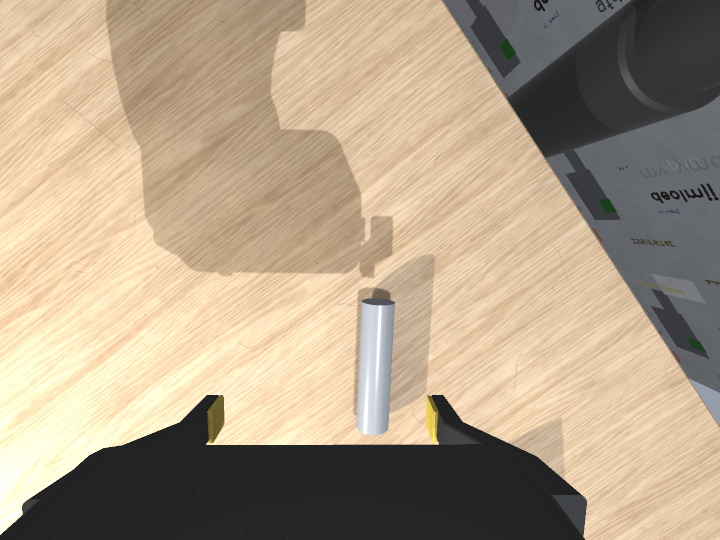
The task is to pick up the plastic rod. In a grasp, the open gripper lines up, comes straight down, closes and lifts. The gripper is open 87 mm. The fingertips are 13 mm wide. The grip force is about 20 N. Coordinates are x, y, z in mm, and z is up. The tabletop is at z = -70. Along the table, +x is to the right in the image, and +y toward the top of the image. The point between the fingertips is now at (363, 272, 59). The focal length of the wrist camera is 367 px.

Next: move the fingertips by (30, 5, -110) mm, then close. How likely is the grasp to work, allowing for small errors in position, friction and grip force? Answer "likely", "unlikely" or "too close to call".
too close to call
